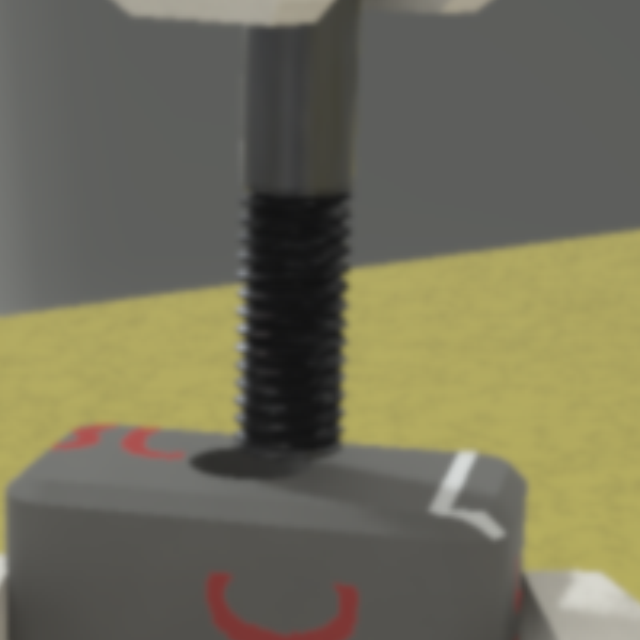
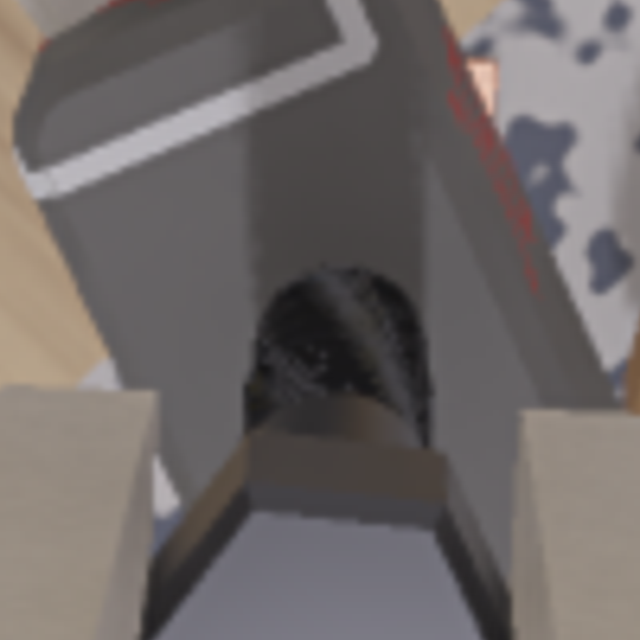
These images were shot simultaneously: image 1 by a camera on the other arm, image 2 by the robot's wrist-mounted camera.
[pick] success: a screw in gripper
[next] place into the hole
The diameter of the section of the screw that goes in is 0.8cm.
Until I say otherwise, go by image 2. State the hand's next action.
Move the screw 3.4 mm to the far side. Then guide it straight in.
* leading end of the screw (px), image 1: (288, 446)
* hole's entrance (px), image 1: (249, 462)
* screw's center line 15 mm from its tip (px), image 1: (295, 235)
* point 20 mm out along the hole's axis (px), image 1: (256, 184)
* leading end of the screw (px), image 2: (341, 346)
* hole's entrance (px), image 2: (339, 406)
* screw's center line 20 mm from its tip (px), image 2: (334, 496)
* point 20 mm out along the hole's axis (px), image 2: (332, 563)
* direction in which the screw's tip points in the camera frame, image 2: [0.04, -0.25, 0.97]
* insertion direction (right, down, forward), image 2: [0.04, -0.25, 0.97]
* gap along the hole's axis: 1.9 mm
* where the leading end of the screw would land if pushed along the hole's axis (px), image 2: (341, 333)
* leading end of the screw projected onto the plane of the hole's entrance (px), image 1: (287, 472)
